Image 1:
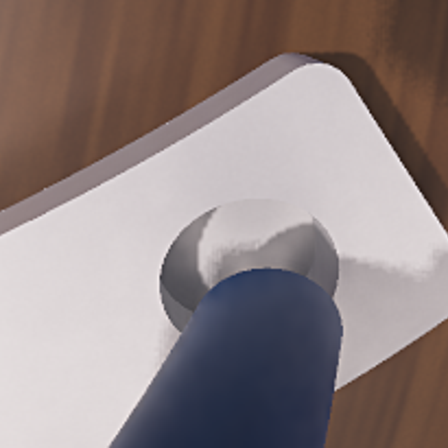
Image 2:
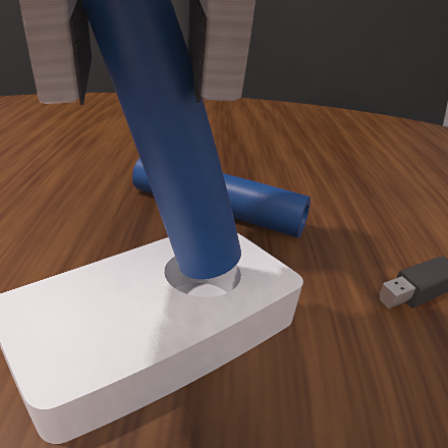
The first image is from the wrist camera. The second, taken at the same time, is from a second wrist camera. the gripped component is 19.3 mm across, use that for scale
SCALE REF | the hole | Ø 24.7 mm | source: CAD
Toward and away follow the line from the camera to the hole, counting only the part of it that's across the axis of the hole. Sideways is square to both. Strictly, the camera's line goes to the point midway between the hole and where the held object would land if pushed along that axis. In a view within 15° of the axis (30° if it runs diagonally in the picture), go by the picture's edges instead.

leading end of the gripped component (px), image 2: (209, 257)
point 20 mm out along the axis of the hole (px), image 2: (207, 216)
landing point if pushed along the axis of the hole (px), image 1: (255, 308)
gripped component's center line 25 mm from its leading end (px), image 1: (231, 424)
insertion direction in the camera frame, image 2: [0.03, 0.85, 0.52]
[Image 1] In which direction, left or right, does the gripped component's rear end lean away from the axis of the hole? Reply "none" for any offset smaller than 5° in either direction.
left
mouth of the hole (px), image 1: (250, 279)
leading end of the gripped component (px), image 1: (266, 332)
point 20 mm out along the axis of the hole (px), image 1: (277, 334)
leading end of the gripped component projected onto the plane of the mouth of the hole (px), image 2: (207, 281)
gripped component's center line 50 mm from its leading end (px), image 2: (159, 95)
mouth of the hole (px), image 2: (202, 272)
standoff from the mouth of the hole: 8.9 mm
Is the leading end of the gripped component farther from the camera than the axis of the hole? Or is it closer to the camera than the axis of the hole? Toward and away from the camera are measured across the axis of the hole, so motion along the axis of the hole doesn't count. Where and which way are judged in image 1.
farther
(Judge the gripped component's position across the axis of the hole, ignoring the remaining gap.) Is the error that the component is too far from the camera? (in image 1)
Yes
